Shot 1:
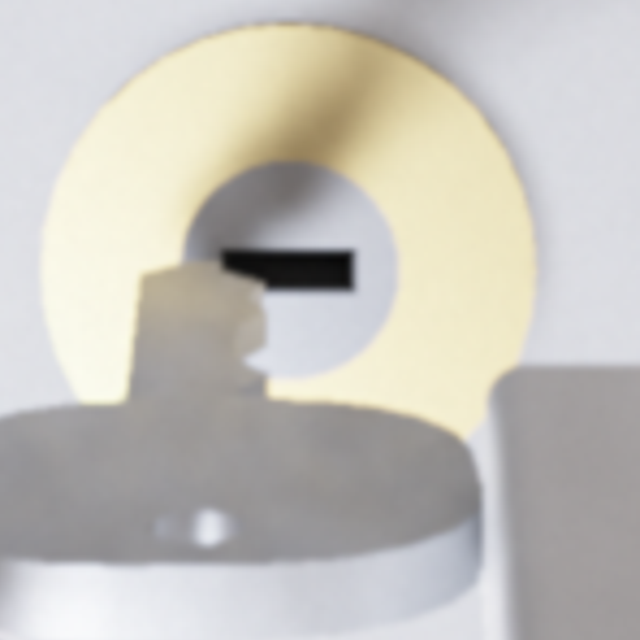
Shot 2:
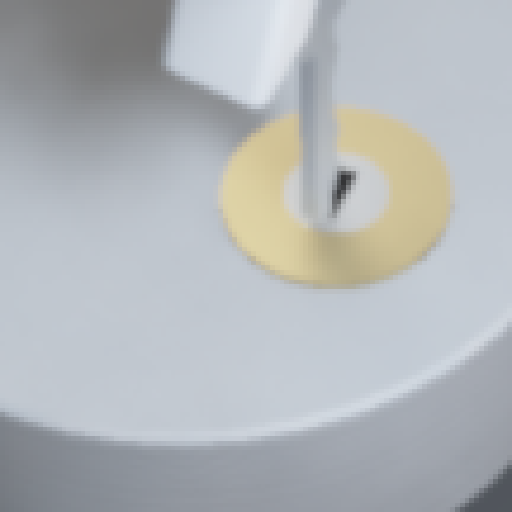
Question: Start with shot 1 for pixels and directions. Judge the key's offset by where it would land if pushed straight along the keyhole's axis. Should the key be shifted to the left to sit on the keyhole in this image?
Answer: No
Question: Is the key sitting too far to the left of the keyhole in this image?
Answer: Yes
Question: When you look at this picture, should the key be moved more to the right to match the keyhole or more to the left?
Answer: right
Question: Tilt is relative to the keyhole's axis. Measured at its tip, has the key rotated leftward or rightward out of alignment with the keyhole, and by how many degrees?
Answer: Leftward, 3°
